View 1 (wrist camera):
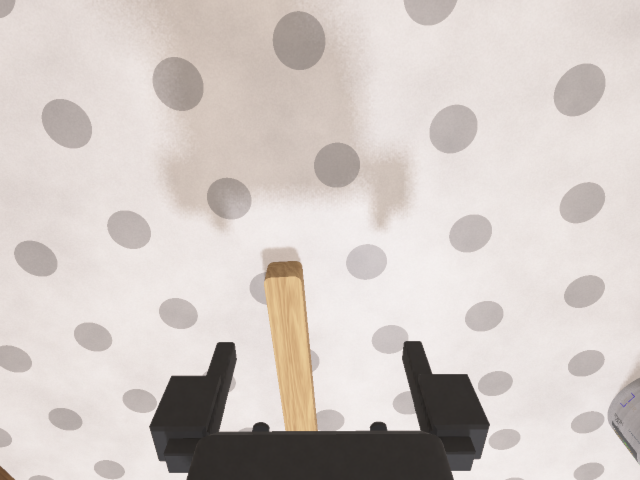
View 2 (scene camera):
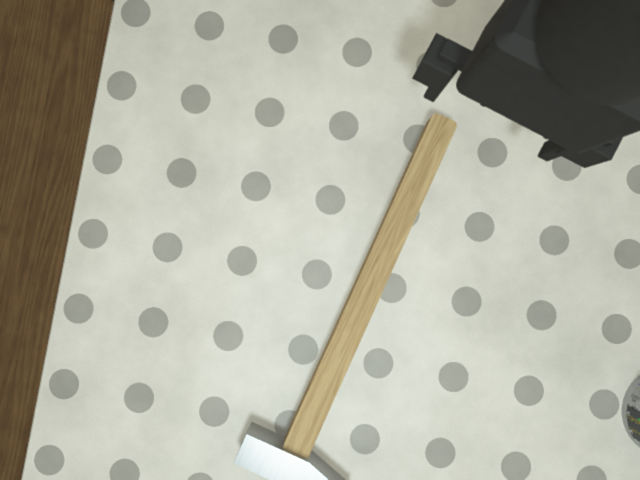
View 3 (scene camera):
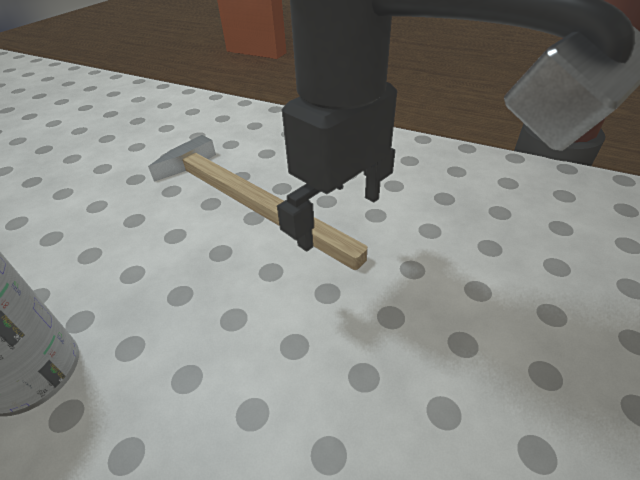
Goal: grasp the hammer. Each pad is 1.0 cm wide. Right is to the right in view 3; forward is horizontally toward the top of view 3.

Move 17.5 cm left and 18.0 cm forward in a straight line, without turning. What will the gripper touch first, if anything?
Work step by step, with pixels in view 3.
Path of the gripper's tip: [340, 221] to [178, 120]
Height above the table: 5.8 cm to 5.8 cm
Nothing is in the way.
Answer: Nothing
